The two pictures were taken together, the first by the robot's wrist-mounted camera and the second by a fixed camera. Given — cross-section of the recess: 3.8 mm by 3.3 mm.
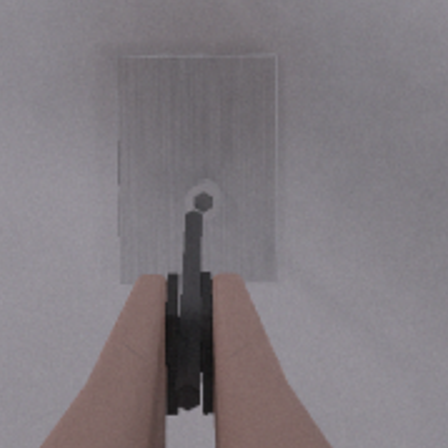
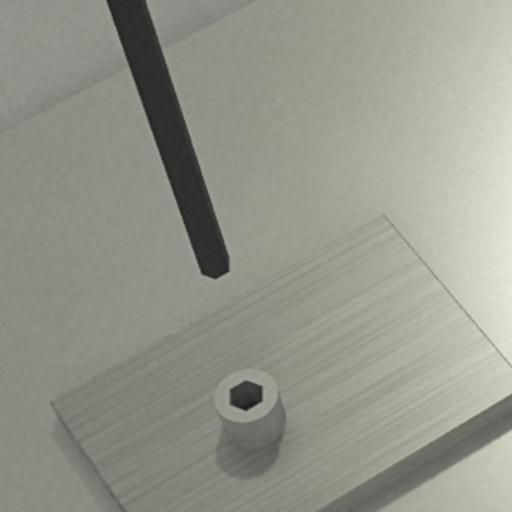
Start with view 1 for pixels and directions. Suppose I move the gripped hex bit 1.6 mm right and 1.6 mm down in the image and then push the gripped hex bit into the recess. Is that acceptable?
Yes. It's already straight, so go ahead.
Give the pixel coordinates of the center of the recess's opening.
(203, 202)
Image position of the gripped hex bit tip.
(193, 218)
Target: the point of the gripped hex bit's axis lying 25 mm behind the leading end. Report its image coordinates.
(192, 262)
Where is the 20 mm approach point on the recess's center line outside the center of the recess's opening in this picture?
(204, 232)
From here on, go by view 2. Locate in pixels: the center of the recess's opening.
(246, 395)
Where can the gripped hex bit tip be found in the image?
(216, 267)
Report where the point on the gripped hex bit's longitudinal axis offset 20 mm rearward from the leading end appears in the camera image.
(166, 120)
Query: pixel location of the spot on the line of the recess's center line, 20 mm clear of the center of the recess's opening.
(203, 271)
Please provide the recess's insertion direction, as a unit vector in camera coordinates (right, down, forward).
[0.05, 0.50, 0.86]
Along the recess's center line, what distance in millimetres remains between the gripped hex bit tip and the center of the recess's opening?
17.6 mm
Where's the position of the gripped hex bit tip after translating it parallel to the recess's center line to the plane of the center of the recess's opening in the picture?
(252, 376)
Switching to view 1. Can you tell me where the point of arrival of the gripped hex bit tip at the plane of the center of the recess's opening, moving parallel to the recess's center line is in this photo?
(193, 193)
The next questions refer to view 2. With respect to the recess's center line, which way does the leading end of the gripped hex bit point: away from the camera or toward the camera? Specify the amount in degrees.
0 deg
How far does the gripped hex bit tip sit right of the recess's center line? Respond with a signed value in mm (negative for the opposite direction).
1.2
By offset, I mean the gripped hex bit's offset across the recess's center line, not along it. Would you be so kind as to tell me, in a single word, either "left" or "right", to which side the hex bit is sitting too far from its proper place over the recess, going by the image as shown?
right
